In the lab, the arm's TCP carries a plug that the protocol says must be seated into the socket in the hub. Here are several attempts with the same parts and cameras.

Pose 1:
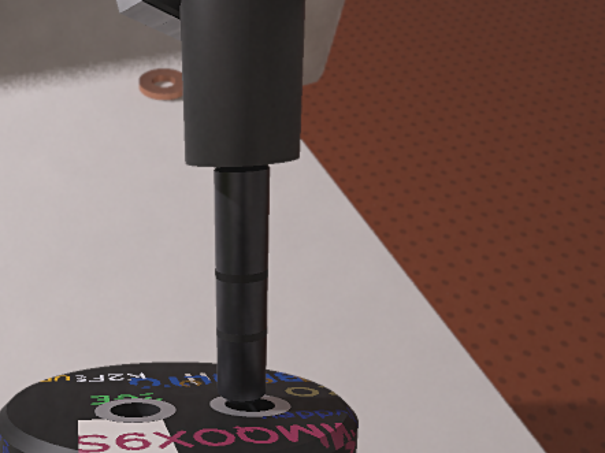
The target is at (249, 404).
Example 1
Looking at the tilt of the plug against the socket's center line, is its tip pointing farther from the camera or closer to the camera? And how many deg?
Farther, 11 deg
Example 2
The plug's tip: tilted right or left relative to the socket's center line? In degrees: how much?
Right, 1 deg
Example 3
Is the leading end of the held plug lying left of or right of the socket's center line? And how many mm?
Left, 1 mm
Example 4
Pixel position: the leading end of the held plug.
(241, 396)
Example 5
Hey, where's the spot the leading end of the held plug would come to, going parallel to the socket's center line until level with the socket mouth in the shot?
(241, 403)
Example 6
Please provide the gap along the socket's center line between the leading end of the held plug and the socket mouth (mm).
1 mm

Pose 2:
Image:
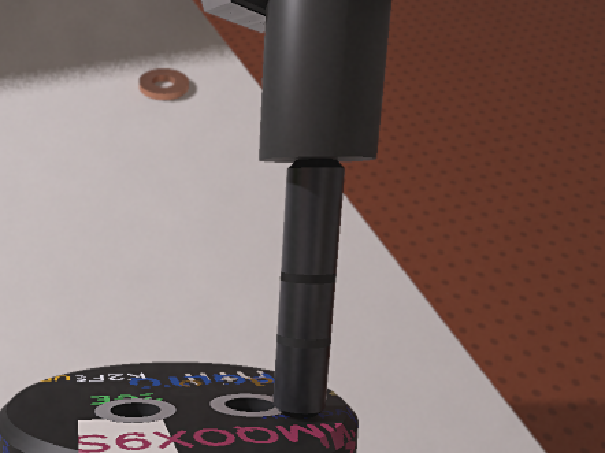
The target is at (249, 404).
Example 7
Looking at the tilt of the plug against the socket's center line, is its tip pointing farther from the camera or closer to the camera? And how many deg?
Farther, 2 deg
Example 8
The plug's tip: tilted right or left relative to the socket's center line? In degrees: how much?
Left, 1 deg
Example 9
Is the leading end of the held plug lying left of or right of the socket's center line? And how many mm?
Right, 6 mm
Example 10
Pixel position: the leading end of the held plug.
(298, 412)
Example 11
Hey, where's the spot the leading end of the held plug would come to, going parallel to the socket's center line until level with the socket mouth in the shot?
(298, 414)
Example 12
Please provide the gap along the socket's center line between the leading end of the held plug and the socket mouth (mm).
0 mm

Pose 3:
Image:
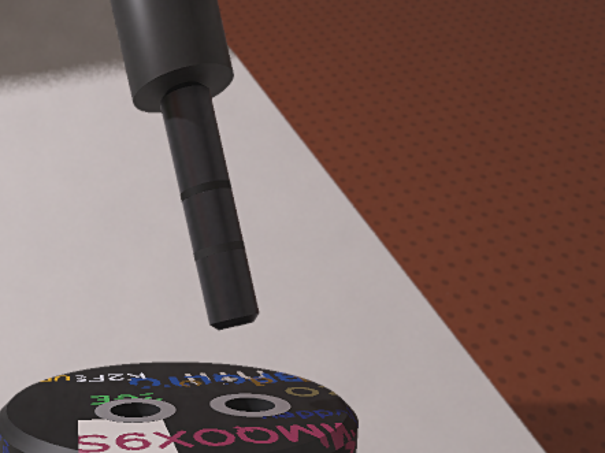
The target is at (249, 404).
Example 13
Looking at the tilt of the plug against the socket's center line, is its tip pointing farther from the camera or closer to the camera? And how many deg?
Closer, 10 deg
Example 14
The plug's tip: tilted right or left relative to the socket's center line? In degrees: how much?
Right, 14 deg
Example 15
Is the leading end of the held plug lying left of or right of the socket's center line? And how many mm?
Left, 2 mm
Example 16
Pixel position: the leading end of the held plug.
(235, 326)
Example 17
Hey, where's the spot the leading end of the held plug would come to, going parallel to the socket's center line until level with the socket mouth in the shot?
(234, 409)
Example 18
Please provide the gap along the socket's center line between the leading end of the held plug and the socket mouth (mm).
11 mm

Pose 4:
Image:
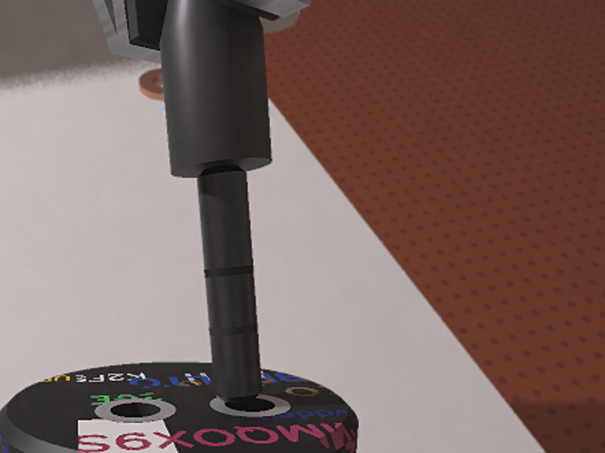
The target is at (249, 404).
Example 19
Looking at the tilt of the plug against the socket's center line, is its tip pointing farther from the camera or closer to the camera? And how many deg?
Closer, 4 deg
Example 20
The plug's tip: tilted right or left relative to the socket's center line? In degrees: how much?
Right, 6 deg
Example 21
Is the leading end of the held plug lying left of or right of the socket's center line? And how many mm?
Left, 1 mm
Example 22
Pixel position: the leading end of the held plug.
(238, 399)
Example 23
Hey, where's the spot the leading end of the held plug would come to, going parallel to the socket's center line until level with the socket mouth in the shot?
(238, 402)
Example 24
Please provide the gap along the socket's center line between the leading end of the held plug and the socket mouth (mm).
0 mm

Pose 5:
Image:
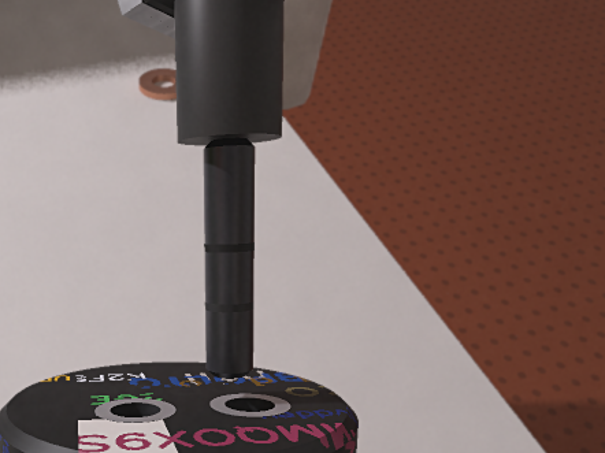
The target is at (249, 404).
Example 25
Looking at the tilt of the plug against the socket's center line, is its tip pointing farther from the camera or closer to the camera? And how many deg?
Farther, 1 deg
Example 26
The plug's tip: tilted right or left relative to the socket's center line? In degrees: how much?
Right, 1 deg
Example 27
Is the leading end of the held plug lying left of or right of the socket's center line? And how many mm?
Left, 3 mm
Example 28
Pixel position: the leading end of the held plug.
(229, 374)
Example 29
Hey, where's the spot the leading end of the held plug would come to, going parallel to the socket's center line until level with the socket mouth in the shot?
(229, 399)
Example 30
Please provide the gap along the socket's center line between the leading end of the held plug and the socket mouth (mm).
3 mm

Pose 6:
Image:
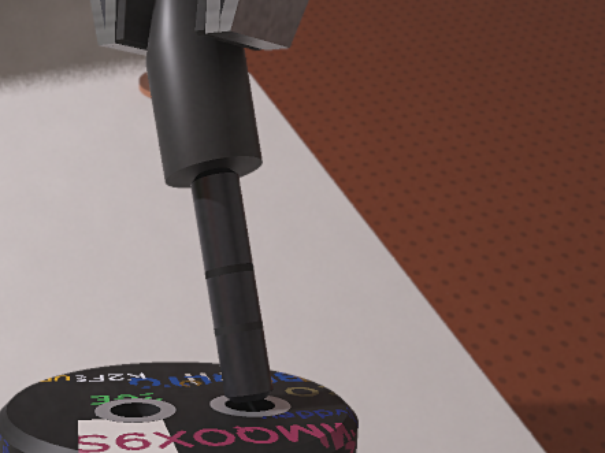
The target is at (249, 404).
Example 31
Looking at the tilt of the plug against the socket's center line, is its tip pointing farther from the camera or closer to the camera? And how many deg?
Closer, 10 deg
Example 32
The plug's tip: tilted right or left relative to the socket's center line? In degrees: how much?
Right, 10 deg
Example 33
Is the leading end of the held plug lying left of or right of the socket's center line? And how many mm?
0 mm
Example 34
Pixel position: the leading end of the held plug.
(250, 399)
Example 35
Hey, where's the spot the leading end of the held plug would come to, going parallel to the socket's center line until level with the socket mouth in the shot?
(249, 404)
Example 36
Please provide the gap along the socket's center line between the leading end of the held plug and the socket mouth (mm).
1 mm

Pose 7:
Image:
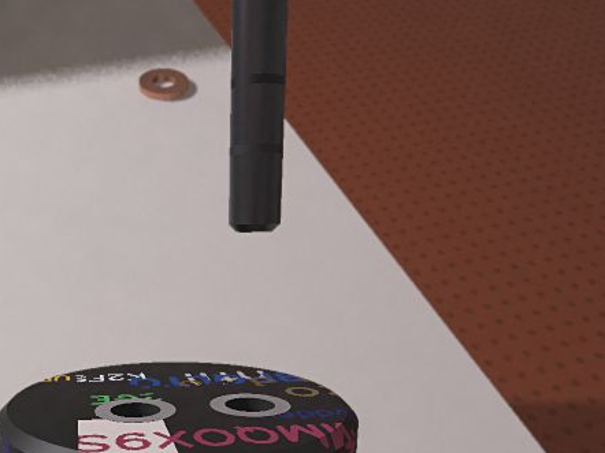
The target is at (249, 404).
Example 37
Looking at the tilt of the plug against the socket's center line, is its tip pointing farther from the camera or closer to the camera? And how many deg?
0 deg
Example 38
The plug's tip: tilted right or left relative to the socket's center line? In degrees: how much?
0 deg
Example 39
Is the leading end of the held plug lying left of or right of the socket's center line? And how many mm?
0 mm
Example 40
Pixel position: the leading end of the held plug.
(254, 231)
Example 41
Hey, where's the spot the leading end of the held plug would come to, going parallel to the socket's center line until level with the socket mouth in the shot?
(249, 404)
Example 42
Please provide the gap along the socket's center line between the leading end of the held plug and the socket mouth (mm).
22 mm

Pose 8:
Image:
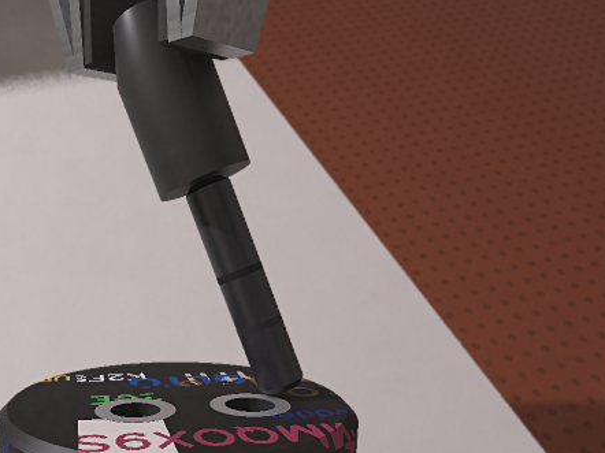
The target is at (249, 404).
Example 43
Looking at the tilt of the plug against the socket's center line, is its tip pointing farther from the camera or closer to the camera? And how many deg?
Closer, 2 deg
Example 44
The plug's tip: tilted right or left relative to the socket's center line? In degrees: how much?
Right, 22 deg
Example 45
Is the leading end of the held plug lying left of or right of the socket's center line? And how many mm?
Right, 4 mm
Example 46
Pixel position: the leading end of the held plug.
(283, 388)
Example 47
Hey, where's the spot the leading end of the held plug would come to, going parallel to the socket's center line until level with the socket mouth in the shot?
(283, 395)
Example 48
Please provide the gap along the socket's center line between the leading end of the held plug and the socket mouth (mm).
1 mm
